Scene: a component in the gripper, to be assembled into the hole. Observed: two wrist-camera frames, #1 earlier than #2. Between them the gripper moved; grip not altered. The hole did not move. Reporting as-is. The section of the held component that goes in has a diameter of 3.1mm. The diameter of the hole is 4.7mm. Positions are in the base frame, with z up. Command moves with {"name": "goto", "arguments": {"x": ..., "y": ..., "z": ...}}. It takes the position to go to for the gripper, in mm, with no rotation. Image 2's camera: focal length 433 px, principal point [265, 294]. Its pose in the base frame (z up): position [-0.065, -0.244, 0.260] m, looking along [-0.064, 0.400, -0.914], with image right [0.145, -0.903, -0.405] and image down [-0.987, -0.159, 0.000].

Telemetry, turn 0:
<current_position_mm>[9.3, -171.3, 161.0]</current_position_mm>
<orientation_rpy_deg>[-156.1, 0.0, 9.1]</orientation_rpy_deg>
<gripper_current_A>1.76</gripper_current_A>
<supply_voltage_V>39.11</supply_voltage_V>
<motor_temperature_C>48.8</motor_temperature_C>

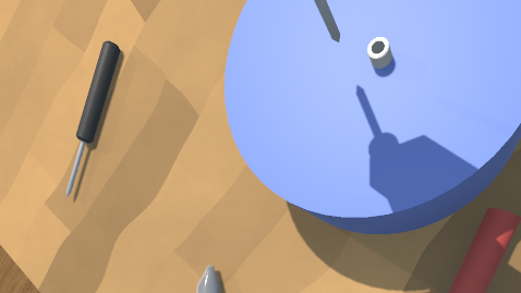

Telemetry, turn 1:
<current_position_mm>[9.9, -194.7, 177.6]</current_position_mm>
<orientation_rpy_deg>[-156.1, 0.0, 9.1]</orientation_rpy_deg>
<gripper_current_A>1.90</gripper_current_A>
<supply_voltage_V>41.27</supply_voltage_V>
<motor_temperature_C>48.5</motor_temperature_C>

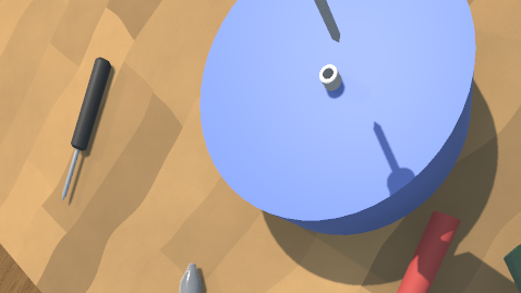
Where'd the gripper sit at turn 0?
[9.3, -171.3, 161.0]
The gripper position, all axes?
[9.9, -194.7, 177.6]
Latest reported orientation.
[-156.1, 0.0, 9.1]
